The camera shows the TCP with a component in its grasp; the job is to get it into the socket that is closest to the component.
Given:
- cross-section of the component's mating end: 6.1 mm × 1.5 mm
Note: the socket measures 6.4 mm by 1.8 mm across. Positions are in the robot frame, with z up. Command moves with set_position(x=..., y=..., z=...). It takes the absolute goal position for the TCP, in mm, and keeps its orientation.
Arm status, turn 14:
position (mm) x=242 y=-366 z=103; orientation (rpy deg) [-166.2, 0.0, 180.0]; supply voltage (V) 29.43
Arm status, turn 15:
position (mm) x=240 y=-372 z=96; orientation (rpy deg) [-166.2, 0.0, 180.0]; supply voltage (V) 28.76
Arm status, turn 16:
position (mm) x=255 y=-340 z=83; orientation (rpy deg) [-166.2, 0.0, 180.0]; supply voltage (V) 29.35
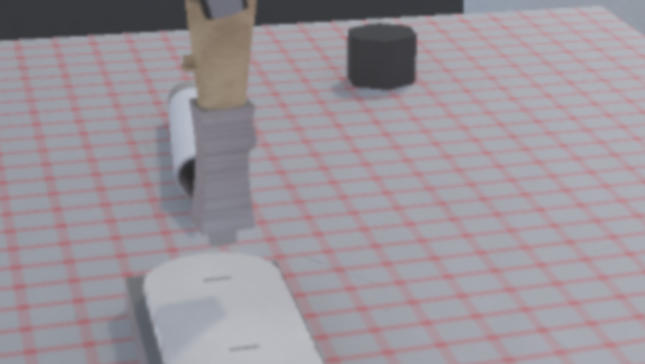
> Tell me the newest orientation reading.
[-166.2, 0.0, 180.0]
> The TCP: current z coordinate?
83
